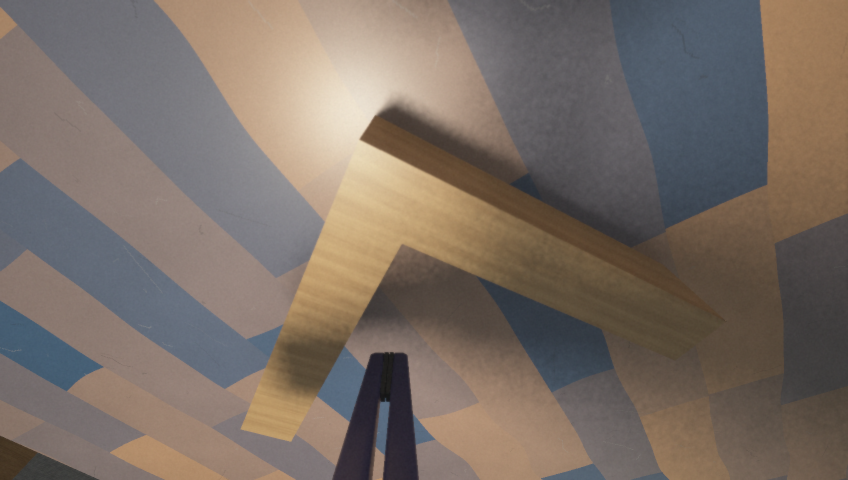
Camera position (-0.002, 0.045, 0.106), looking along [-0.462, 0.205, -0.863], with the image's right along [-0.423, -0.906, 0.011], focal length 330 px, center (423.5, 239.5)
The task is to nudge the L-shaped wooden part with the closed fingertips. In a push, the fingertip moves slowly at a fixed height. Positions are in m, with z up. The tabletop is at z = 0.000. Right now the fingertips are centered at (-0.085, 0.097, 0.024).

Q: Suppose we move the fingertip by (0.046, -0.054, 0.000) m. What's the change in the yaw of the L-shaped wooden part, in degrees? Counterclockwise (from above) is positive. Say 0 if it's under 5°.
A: 0

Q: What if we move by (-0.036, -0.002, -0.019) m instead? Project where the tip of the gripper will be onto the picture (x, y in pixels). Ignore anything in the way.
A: (433, 369)

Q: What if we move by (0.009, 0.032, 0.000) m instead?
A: (301, 366)

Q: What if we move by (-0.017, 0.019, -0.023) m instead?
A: (373, 351)

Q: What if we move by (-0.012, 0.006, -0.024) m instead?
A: (393, 333)

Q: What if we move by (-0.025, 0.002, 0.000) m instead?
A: (415, 395)
